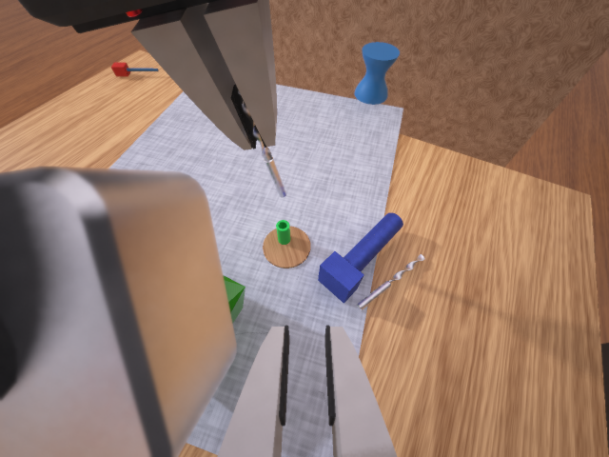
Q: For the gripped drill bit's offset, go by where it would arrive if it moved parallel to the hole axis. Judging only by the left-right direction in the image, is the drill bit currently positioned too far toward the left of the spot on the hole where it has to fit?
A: No
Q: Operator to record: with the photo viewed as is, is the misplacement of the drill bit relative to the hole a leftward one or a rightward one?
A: Rightward
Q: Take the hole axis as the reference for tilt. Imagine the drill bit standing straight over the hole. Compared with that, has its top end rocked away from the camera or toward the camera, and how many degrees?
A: Away from the camera, 2 degrees.
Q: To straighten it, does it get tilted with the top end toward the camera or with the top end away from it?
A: Top toward
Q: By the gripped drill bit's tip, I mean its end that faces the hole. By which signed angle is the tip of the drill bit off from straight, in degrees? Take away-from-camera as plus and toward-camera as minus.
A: -2°
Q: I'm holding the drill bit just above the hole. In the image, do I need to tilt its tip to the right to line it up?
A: No
